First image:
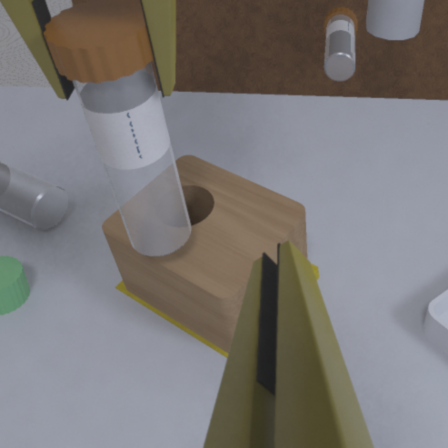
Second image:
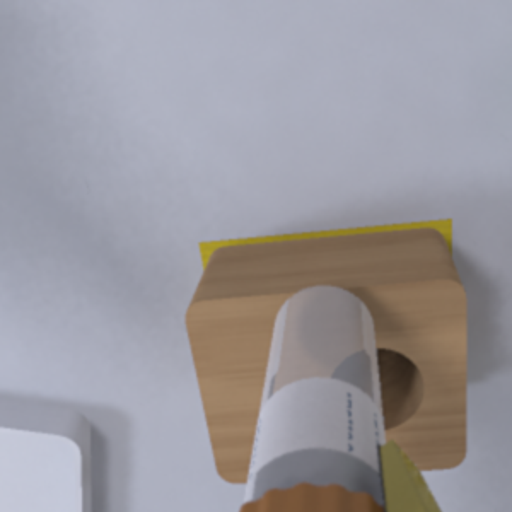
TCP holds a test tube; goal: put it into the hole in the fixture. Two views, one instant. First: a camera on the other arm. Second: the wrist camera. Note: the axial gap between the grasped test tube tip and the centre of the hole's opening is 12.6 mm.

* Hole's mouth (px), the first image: (185, 205)
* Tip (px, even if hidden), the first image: (161, 234)
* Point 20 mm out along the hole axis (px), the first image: (177, 175)
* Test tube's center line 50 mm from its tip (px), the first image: (134, 145)
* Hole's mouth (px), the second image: (376, 390)
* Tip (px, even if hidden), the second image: (324, 330)
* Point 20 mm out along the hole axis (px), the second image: (379, 427)
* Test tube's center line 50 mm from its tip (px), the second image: (320, 434)
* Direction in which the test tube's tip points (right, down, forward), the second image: [0.02, -0.51, 0.86]
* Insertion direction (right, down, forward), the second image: [0.02, -0.51, 0.86]
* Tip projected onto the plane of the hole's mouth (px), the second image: (324, 311)
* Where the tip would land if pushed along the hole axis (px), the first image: (166, 252)
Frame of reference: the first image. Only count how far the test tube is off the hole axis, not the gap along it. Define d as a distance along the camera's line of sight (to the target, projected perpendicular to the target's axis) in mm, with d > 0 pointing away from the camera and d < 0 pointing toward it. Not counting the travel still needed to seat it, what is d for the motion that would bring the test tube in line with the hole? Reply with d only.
26.1
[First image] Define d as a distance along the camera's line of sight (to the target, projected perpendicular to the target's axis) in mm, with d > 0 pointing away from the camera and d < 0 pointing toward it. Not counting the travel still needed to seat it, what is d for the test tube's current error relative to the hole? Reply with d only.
-26.1
